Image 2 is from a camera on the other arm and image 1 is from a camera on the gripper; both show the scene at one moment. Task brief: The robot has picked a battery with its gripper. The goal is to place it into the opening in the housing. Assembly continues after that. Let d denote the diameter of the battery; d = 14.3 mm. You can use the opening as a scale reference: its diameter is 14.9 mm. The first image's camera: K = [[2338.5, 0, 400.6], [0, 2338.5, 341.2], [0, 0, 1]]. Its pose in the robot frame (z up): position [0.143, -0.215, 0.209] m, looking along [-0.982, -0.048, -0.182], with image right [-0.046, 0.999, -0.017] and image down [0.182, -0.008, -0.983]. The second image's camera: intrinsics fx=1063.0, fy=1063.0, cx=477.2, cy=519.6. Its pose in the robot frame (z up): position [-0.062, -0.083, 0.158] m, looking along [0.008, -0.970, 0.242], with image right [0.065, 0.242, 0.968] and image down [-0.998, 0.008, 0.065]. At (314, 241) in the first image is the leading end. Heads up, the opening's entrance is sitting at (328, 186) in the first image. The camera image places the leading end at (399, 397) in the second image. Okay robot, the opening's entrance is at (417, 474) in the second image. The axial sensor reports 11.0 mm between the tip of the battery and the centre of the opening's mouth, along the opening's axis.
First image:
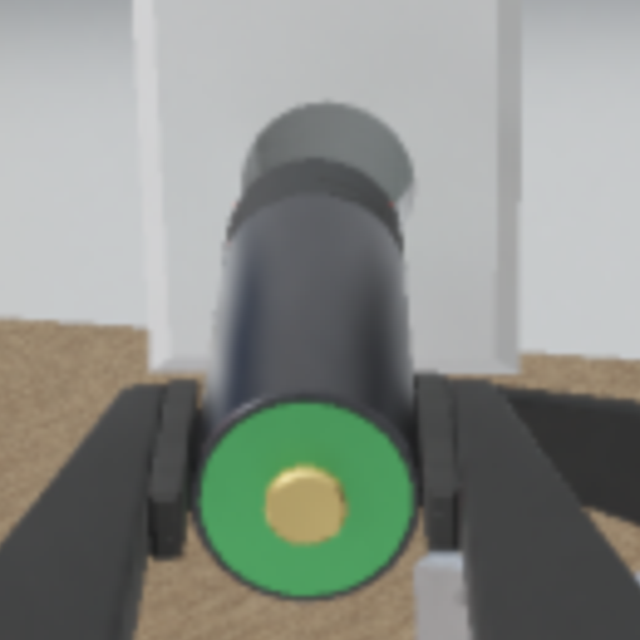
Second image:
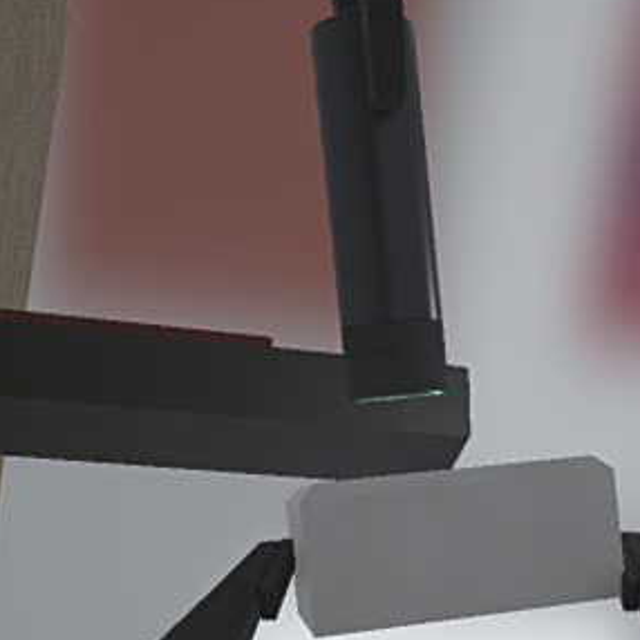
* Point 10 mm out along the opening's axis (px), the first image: (319, 222)
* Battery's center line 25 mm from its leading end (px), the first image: (311, 353)
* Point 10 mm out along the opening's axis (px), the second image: (409, 403)
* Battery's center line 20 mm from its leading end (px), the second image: (384, 253)
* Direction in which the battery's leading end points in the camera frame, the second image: [0.10, 0.99, 0.10]
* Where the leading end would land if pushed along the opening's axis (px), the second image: (407, 475)
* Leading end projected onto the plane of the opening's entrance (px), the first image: (324, 201)

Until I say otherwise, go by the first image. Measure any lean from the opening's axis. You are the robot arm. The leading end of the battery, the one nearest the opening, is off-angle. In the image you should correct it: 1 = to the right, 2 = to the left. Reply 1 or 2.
1

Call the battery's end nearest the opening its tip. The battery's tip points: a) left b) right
a

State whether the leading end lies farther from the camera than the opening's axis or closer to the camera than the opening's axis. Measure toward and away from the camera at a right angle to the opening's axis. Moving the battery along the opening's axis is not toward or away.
Farther

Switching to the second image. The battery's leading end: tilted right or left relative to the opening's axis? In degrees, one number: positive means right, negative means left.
0

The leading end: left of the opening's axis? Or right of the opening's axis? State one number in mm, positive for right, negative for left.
-1.4
